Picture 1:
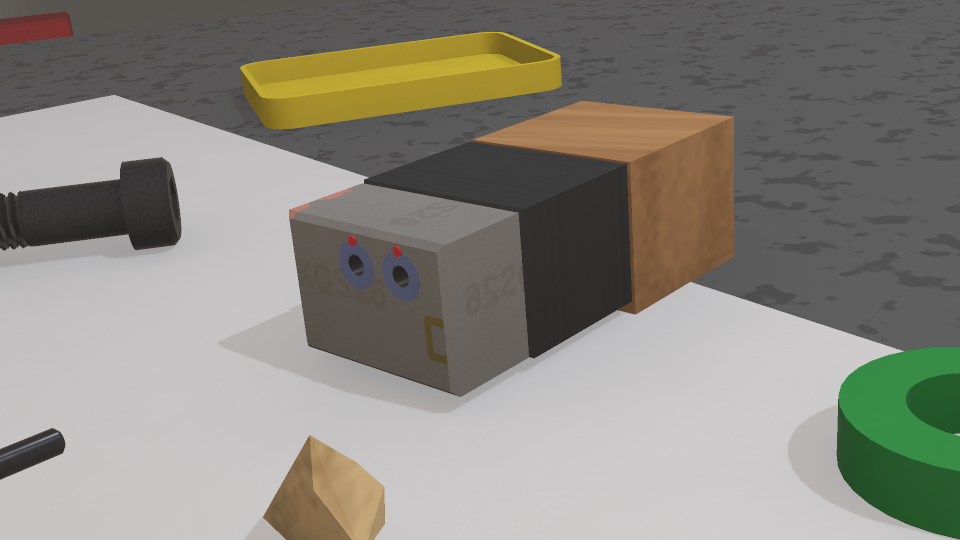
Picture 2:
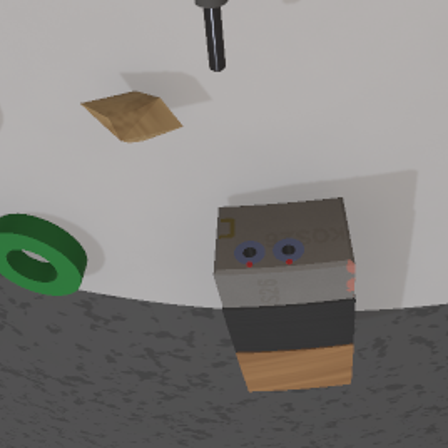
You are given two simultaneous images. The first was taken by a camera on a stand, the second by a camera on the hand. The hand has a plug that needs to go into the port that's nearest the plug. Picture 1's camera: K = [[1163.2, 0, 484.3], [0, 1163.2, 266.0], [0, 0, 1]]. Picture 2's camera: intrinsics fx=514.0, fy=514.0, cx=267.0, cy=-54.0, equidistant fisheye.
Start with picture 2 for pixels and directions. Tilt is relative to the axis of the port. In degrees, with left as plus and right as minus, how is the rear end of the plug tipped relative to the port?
-3°
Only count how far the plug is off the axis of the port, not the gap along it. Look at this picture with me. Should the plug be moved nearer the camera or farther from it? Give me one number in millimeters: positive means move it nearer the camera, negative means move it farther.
+1.4 mm
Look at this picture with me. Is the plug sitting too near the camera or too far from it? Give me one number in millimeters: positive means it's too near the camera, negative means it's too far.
-1.4 mm
